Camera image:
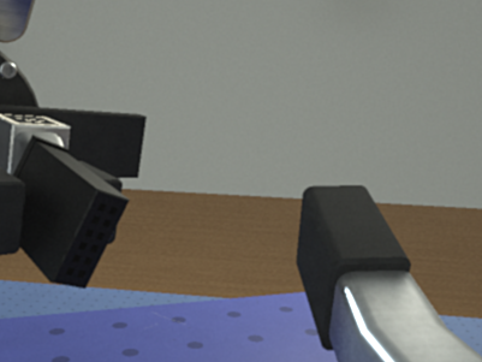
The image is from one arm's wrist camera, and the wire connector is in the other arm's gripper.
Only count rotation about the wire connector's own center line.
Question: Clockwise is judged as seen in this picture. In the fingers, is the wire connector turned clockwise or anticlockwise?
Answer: clockwise

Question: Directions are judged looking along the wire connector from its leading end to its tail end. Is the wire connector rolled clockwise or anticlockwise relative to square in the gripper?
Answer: clockwise
